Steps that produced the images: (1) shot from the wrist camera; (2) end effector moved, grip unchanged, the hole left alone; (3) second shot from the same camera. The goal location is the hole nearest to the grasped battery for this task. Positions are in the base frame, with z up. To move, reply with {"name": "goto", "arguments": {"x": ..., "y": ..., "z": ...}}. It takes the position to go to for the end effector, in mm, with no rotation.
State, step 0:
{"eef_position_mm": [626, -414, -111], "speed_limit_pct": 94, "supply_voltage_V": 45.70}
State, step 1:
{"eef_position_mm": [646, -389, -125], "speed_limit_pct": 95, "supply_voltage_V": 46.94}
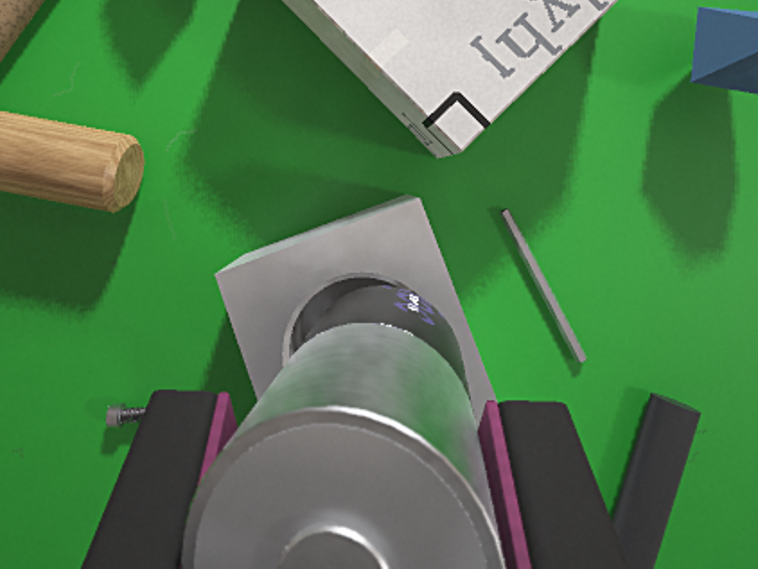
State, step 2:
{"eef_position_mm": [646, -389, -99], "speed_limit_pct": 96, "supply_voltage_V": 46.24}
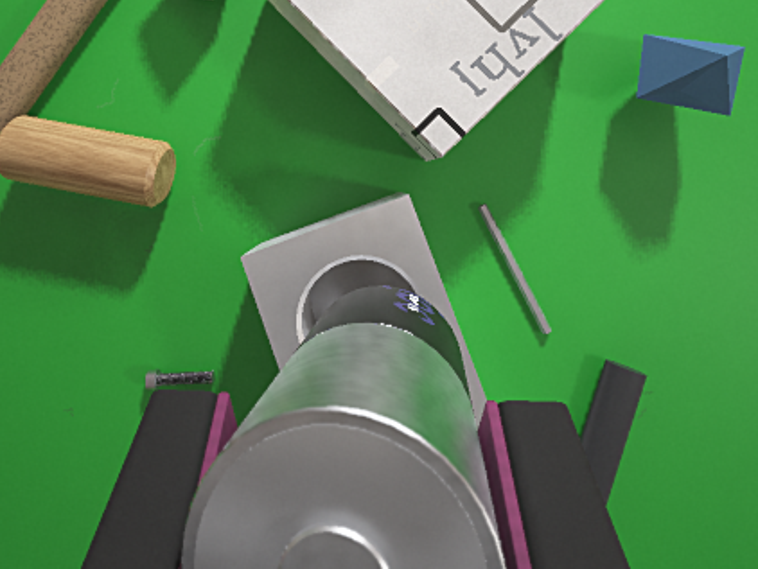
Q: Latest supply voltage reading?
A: 46.24 V
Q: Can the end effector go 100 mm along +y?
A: {"name": "goto", "arguments": {"x": 646, "y": -289, "z": -99}}
